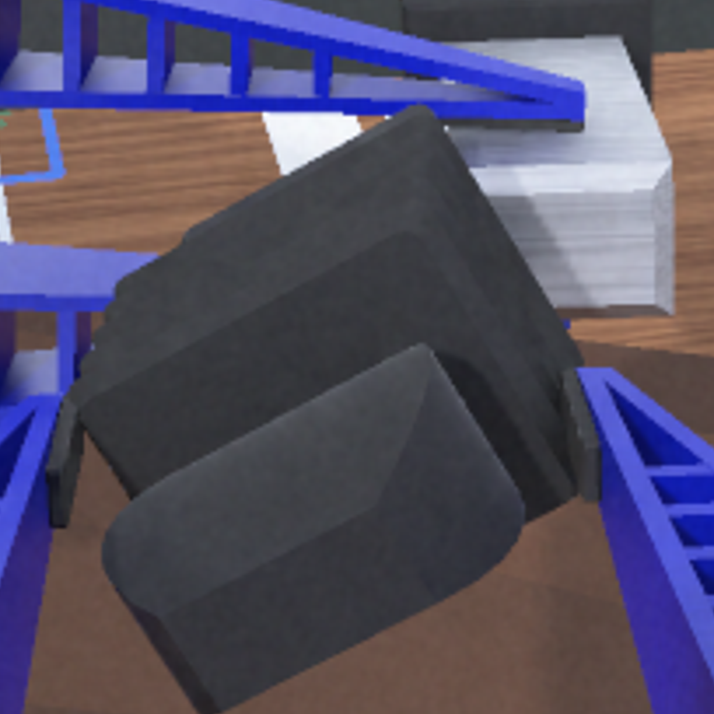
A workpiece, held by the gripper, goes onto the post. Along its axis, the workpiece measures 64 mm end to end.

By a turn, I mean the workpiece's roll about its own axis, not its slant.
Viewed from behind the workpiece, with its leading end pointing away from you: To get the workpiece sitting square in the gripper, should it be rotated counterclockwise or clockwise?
Clockwise
